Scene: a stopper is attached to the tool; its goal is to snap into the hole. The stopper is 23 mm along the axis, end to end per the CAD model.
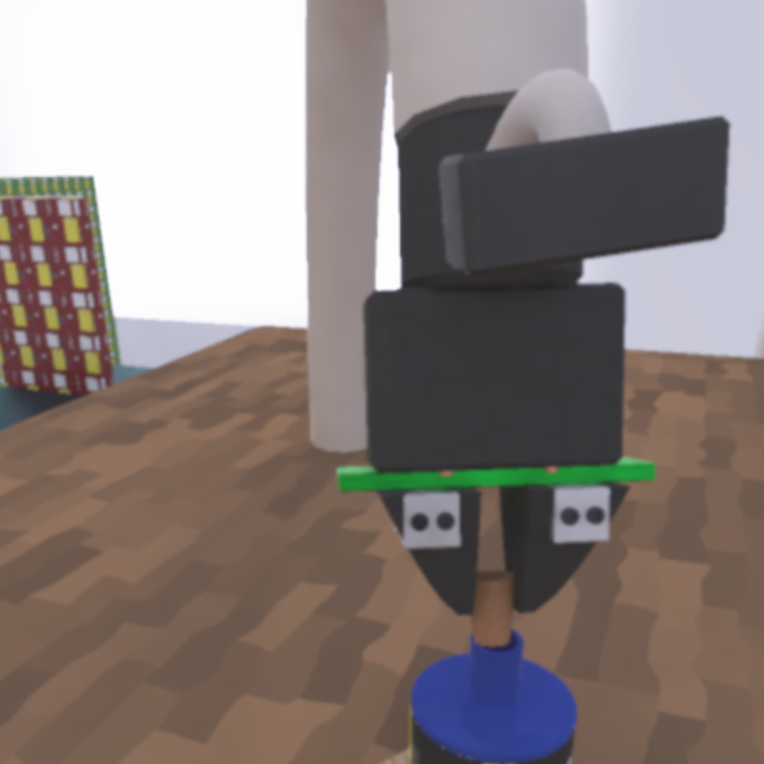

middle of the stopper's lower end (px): [491, 640]
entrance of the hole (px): [497, 639]
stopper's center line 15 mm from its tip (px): [490, 599]
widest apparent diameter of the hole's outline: 43 px
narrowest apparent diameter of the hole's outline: 23 px
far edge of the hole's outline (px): [497, 628]
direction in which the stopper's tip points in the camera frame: [0.05, 0.99, 0.14]
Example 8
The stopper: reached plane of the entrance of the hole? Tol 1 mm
no
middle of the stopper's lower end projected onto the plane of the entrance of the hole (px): [490, 663]
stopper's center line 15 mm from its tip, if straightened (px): [494, 604]
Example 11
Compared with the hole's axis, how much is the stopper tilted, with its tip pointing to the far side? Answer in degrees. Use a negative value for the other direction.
-15.7
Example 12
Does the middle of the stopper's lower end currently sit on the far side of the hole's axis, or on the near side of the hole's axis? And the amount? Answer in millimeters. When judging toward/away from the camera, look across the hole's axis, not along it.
15.6 mm to the near side
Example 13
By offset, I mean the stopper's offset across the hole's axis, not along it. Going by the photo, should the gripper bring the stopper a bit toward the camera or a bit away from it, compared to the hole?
A bit away from the camera, 15.6 mm.
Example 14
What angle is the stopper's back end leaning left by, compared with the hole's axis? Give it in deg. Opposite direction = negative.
5.1
